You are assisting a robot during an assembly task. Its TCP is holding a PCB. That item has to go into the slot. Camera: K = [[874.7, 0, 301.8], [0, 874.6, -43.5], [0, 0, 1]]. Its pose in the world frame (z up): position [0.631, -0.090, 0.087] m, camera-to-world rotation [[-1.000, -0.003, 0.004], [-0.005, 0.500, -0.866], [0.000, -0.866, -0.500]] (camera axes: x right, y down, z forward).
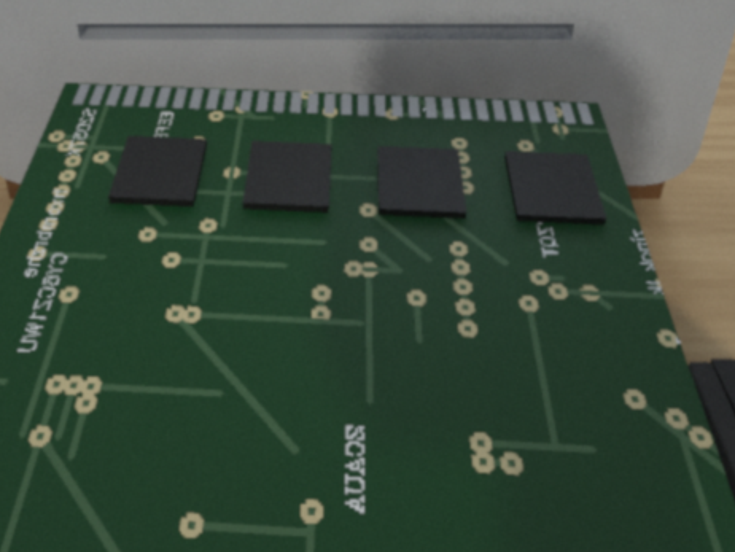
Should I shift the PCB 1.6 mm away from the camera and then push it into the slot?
Not yet. That move goes the wrong way. Swing the PCB's tail end 3° right, pivoting on its leading end. Move the PCB 1.6 mm toward the camera. Then guide it straight in.
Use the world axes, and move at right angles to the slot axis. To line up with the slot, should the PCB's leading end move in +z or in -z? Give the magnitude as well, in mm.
1.6 mm +z
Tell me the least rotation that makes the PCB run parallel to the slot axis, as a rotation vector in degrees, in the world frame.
[2, 0, 3]
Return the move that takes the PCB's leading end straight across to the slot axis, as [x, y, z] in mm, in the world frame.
[0.0, 0.0, 1.6]
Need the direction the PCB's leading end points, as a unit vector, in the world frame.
[-0.05, -1.00, 0.03]
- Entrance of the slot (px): (325, 31)
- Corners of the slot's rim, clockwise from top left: (79, 24), (571, 24), (568, 39), (82, 39)
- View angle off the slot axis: 35°
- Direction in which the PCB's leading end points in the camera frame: [0.06, -0.53, 0.85]
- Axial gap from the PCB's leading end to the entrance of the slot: 11.4 mm
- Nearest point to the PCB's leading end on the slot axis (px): (327, 86)
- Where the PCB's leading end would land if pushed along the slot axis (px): (325, 41)
